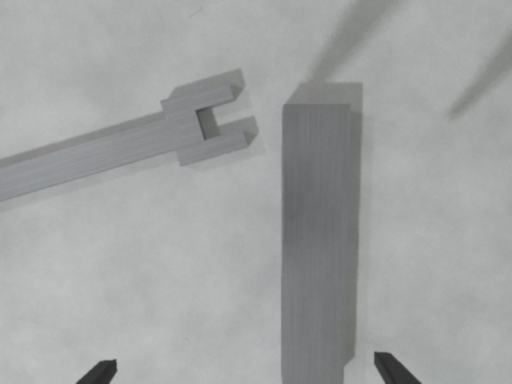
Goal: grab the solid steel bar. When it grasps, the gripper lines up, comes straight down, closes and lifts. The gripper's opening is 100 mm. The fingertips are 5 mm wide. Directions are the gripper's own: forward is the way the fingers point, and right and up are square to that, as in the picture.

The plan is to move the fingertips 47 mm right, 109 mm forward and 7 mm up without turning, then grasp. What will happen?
It's held firmly, and lifts cleanly.

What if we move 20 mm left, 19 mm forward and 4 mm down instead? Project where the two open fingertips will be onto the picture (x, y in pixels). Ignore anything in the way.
(88, 348) and (313, 342)

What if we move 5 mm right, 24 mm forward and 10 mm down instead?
(149, 352) and (366, 346)
